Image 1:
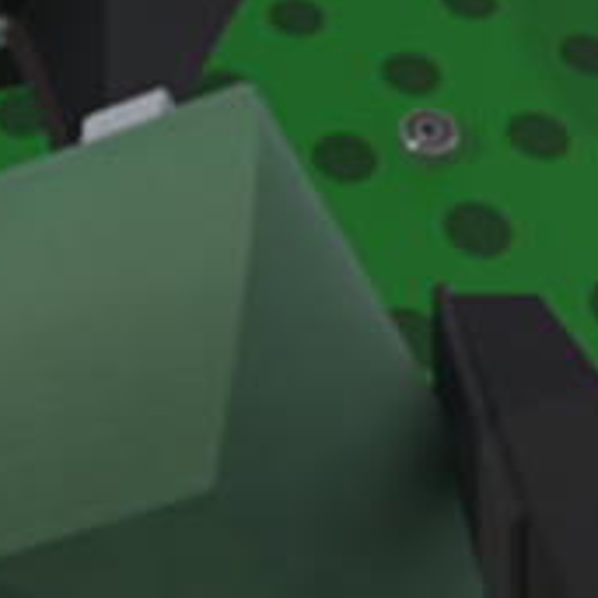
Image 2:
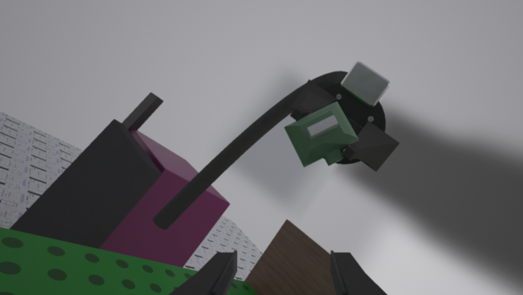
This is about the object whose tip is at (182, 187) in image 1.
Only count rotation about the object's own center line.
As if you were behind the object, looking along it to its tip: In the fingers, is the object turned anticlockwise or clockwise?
Anticlockwise

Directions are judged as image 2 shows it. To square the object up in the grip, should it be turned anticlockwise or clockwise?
Anticlockwise
